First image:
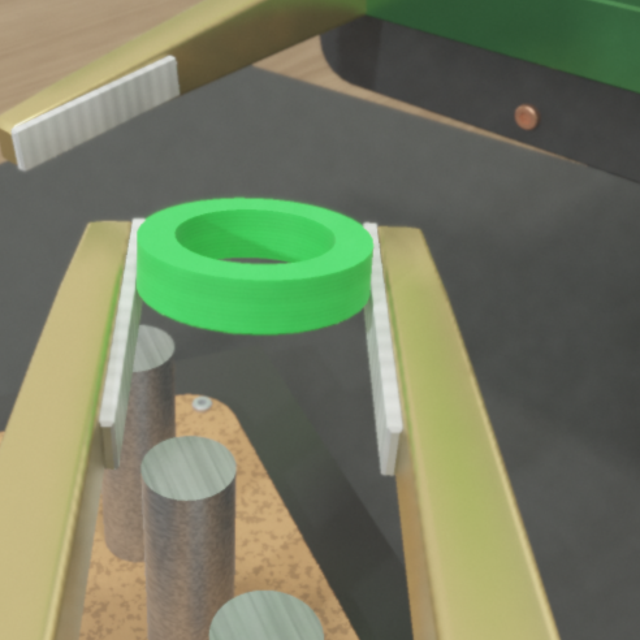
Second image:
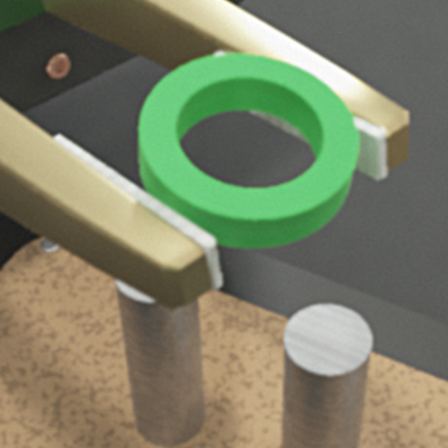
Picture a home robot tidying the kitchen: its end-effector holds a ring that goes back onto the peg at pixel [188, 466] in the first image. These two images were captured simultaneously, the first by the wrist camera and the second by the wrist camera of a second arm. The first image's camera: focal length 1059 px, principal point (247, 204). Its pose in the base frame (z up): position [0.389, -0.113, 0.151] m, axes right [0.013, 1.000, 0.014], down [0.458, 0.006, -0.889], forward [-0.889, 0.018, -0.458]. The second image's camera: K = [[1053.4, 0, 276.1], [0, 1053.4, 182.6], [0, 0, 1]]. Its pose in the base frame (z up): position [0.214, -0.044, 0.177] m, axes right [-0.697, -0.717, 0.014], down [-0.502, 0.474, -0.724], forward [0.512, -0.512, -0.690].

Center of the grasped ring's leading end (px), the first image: (253, 285)
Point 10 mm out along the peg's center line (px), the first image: (187, 408)
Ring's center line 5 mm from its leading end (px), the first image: (254, 244)
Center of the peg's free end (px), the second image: (328, 338)
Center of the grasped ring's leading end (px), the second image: (246, 163)
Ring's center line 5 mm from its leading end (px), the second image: (249, 136)
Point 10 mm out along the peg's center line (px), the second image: (331, 294)
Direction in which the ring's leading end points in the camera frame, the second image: [-0.10, 0.62, 0.78]
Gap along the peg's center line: 34 mm
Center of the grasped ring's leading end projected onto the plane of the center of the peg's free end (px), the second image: (247, 334)
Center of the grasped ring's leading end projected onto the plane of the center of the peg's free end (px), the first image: (248, 513)

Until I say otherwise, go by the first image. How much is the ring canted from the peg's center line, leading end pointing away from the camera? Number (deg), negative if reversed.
-9

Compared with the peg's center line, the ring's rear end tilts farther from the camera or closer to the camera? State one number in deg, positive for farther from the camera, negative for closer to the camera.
9

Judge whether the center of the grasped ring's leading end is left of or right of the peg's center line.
Right

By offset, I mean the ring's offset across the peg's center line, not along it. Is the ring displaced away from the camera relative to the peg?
No

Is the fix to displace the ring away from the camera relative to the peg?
Yes

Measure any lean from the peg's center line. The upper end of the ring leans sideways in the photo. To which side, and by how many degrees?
Right, 2°

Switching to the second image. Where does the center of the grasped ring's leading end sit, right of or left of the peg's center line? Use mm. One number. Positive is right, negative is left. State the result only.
-12

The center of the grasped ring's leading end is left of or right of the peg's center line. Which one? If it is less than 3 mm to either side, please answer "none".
Left
